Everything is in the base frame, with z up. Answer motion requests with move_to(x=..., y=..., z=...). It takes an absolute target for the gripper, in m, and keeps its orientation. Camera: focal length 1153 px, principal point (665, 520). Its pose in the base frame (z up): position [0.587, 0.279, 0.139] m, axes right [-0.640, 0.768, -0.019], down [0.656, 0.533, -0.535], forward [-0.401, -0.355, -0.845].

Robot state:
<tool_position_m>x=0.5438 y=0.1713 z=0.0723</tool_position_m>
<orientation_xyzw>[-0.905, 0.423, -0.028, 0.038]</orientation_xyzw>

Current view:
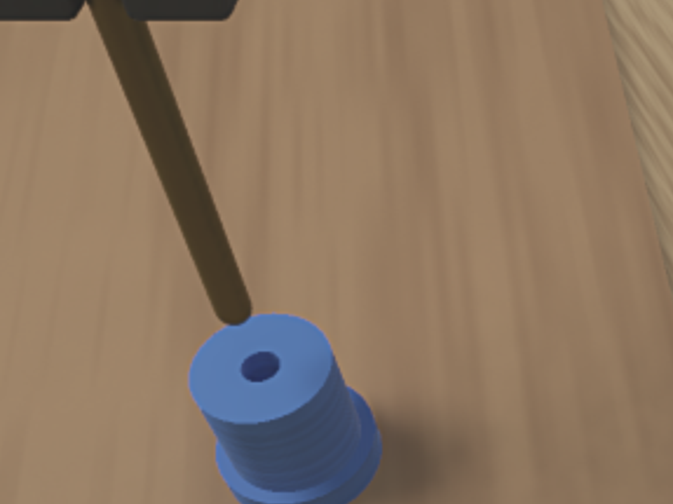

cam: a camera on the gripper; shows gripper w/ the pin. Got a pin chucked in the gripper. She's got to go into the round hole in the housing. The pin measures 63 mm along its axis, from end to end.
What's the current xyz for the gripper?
x=0.5438 y=0.1713 z=0.0723
